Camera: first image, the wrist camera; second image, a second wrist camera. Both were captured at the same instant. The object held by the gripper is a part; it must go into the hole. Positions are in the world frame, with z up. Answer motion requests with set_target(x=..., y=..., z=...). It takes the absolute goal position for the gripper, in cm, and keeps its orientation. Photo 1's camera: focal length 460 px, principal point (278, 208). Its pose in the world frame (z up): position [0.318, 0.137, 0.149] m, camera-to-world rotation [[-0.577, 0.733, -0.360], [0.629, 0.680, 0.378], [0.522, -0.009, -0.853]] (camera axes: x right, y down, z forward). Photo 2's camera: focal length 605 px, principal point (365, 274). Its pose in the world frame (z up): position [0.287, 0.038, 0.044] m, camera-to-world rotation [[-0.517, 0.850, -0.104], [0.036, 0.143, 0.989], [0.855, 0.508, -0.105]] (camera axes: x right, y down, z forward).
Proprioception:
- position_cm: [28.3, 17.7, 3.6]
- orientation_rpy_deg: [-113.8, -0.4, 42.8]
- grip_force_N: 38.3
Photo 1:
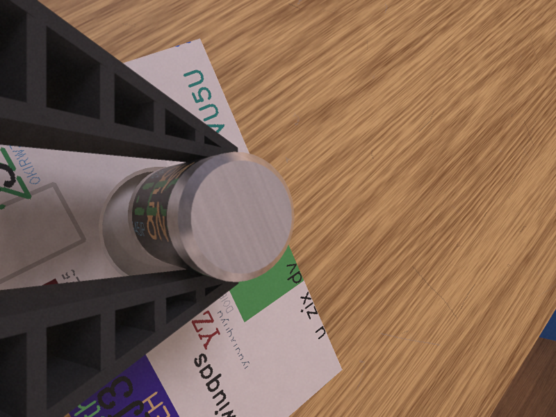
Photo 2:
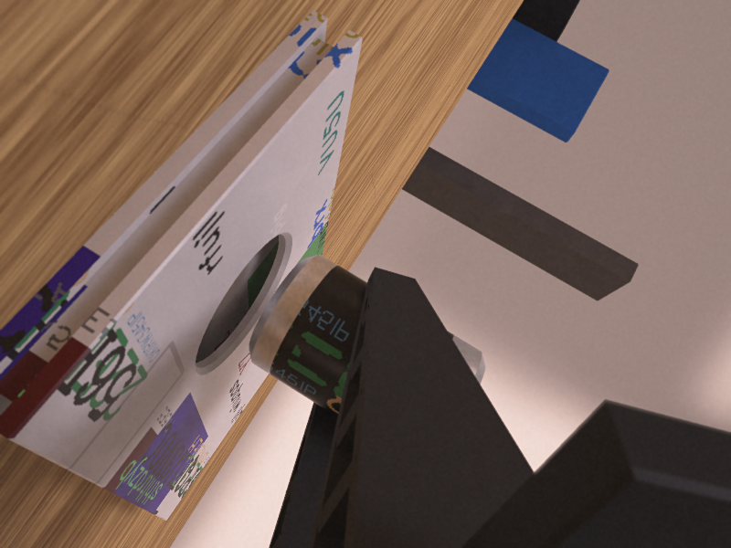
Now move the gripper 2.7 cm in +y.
set_target(x=28.3, y=20.4, z=3.6)
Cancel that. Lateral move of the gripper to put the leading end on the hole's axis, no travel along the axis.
set_target(x=28.7, y=17.8, z=3.6)
